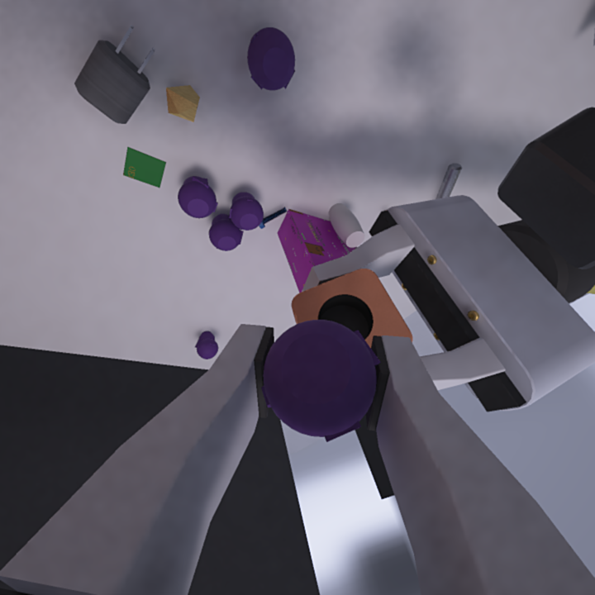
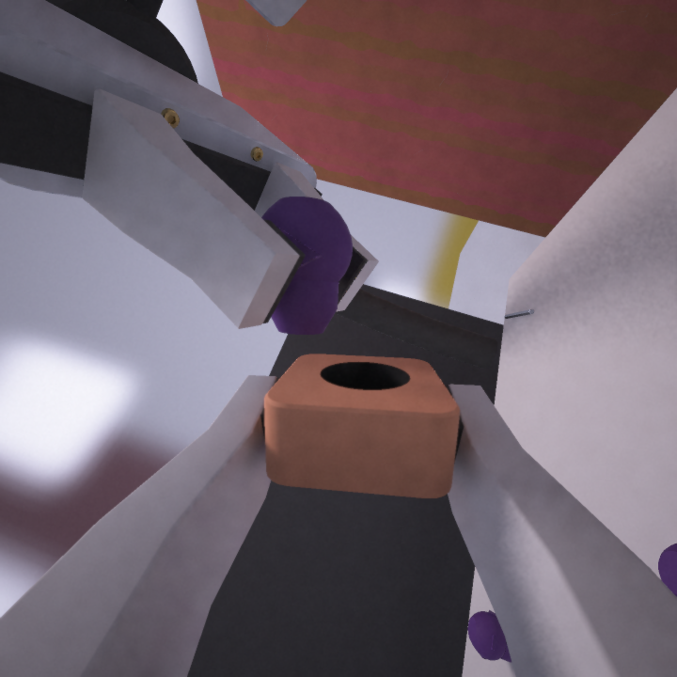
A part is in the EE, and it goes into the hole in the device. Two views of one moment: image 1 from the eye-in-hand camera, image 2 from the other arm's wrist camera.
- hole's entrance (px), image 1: (345, 319)
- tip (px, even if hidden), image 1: (322, 384)
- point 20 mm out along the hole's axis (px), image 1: (349, 300)
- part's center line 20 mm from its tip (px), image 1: (319, 377)
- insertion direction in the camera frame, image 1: [0.08, 0.40, 0.92]
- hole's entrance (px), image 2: (364, 374)
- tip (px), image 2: (301, 331)
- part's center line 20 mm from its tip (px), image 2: (303, 267)
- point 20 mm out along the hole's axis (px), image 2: (368, 295)
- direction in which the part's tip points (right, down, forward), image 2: [-0.05, 0.99, 0.16]
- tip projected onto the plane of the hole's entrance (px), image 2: (301, 351)
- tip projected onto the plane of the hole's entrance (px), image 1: (322, 386)

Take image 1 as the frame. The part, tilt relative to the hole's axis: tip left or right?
right

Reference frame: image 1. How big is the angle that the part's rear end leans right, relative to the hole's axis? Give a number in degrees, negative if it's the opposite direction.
-3

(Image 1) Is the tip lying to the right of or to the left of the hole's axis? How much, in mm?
10.4 mm left

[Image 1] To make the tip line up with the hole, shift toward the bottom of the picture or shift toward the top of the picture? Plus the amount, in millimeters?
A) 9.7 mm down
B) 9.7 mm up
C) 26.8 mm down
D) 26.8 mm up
D

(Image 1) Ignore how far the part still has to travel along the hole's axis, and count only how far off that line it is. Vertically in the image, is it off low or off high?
Low

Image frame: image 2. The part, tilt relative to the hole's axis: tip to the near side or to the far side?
near side

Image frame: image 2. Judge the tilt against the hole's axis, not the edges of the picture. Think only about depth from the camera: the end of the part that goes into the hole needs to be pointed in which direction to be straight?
Away from the camera
